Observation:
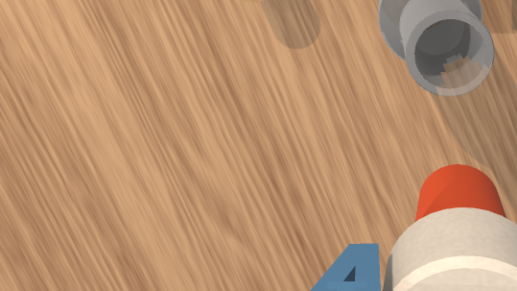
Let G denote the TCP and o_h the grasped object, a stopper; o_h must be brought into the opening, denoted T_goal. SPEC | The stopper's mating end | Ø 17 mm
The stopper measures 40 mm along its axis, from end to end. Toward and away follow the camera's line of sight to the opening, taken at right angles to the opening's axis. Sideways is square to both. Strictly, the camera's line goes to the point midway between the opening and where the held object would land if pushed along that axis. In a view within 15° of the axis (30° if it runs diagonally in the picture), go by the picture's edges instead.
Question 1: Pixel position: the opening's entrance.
(450,54)

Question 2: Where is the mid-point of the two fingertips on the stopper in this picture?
(464,290)

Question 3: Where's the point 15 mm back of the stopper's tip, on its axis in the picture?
(462,242)

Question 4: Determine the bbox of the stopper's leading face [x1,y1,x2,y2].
[418, 164, 499, 239]

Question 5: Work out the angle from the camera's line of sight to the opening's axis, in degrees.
14 degrees

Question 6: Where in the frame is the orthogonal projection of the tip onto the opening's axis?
(473,98)

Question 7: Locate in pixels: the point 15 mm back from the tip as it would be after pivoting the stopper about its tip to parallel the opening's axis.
(470,245)

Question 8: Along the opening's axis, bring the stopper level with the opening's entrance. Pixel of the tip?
(439,132)

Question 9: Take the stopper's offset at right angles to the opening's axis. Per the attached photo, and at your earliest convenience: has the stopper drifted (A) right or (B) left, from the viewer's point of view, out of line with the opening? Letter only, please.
B

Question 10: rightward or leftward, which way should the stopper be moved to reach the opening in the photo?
rightward

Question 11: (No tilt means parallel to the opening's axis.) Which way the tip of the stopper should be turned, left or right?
It should be turned to the left.

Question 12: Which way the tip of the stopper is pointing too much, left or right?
It points too much to the right.

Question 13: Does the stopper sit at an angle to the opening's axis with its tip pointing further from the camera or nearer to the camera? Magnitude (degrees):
Further, 3 degrees

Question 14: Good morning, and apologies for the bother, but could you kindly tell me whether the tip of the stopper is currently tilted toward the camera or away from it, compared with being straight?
Away

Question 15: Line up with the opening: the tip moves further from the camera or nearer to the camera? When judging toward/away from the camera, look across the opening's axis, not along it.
Nearer

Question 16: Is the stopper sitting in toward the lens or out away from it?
out
